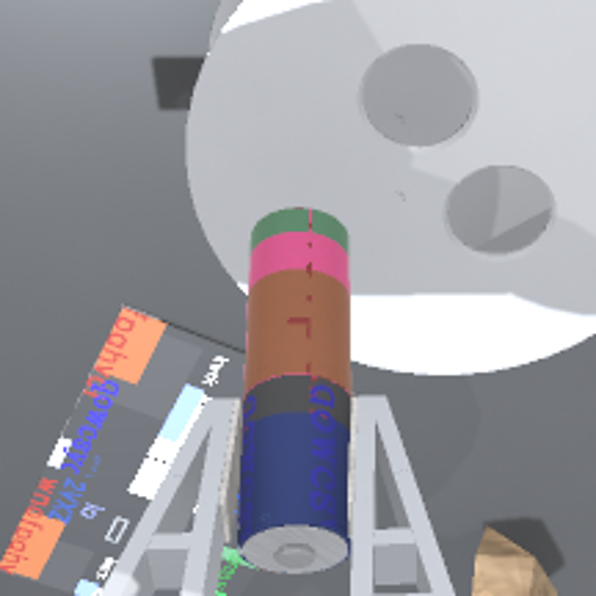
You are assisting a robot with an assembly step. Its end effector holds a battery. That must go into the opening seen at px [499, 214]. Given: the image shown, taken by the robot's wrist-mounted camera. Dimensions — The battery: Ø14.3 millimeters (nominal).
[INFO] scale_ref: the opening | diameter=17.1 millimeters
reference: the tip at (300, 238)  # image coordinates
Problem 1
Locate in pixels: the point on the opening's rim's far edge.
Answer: (497, 257)
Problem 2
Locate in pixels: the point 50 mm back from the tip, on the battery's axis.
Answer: (295, 551)
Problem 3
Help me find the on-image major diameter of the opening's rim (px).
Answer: 104 px
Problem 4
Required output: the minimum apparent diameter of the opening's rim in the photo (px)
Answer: 88 px
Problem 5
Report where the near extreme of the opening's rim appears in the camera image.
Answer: (501, 169)
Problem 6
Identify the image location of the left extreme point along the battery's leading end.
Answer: (251, 239)
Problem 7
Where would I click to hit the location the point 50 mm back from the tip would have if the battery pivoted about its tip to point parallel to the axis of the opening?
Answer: (272, 478)
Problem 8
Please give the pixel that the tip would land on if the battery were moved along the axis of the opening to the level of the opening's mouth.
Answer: (308, 168)
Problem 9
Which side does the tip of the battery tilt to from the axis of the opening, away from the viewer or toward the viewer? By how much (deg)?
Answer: Toward, 17 deg
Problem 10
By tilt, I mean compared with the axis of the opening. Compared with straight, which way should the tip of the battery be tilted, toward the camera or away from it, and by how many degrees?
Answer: Away from the camera, 17°
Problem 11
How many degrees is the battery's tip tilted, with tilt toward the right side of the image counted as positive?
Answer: -2°
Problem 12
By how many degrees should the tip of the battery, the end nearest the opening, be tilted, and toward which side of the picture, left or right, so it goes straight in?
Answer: 2° to the right
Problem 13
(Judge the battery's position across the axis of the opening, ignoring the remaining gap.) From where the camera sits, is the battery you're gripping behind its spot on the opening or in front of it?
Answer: In front
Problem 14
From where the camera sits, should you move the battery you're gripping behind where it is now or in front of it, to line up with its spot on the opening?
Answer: Behind
